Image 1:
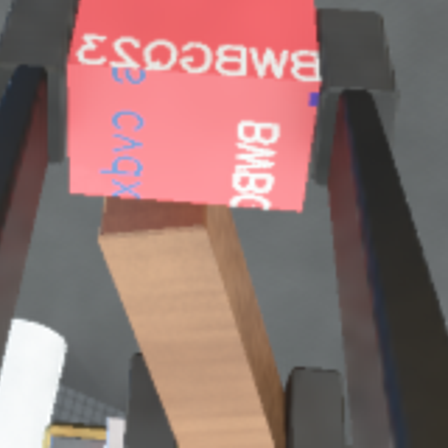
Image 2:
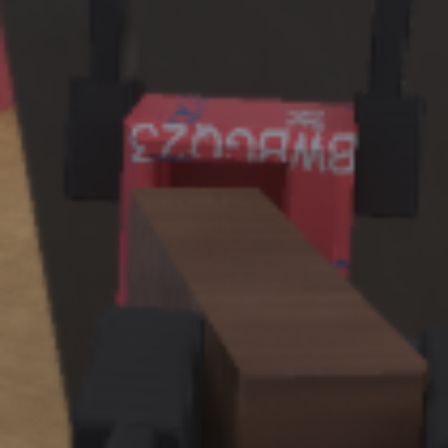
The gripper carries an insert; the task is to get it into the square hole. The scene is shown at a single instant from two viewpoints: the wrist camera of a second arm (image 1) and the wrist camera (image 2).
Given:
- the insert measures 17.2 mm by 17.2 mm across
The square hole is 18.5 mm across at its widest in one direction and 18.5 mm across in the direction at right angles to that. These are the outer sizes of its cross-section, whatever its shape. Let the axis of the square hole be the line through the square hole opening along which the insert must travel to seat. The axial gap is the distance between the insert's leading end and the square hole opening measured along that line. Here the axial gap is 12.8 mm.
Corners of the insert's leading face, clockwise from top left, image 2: (133, 191), (252, 191), (247, 308), (128, 309)
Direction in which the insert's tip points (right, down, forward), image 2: [-0.20, -0.12, 0.97]
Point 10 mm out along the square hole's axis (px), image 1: (171, 175)
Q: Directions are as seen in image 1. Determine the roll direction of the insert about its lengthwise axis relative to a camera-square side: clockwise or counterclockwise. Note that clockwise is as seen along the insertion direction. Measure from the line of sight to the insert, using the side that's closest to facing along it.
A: Counterclockwise
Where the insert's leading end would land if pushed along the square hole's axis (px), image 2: (199, 227)
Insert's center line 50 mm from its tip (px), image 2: (272, 374)
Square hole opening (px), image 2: (216, 229)
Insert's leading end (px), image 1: (155, 186)
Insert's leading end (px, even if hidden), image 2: (190, 250)
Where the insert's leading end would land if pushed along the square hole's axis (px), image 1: (157, 130)
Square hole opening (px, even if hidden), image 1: (173, 131)
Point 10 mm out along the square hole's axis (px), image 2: (211, 247)
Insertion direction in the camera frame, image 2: [0.06, -0.12, 0.99]
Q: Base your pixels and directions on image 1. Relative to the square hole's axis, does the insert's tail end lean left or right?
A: Right
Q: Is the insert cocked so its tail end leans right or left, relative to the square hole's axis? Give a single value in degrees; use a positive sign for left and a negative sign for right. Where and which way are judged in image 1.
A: -15
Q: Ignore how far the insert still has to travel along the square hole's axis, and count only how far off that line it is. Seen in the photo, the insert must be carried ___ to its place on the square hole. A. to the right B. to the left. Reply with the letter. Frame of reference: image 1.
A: A
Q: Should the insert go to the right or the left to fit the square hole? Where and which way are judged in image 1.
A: It should go to the right.
